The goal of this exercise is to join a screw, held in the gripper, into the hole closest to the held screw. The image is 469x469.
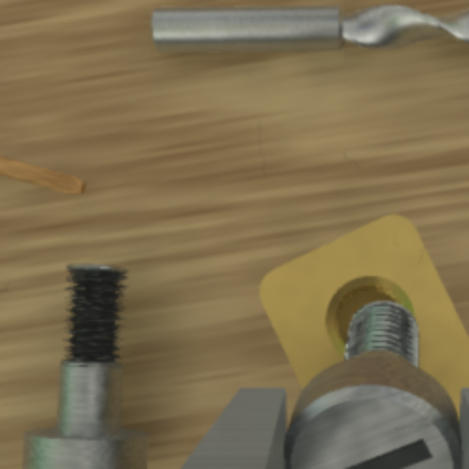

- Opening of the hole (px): (370, 320)
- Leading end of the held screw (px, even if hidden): (384, 331)
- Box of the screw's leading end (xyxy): [352, 301, 416, 359]
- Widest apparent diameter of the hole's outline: 72 px
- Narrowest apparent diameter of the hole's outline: 72 px
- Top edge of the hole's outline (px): (370, 284)

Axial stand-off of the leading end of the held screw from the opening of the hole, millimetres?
Hard to tell from nearly end-on: about 0 to 9 mm. A side view would settle it.
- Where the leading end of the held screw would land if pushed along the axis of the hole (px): (384, 331)
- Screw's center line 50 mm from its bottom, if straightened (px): (387, 325)
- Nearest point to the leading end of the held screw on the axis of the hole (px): (370, 319)

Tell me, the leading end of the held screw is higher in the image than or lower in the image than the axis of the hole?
Lower

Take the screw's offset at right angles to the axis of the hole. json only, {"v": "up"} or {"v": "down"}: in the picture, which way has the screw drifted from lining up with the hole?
{"v": "down"}

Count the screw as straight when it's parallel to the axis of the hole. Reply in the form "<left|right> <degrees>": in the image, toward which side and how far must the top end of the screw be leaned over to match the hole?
right 2.8

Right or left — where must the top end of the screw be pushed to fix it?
It must be pushed to the right.

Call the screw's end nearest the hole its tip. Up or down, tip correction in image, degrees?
Down 26.3°

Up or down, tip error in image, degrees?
Up 26.3°

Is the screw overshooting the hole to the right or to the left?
right

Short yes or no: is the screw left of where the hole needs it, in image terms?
No
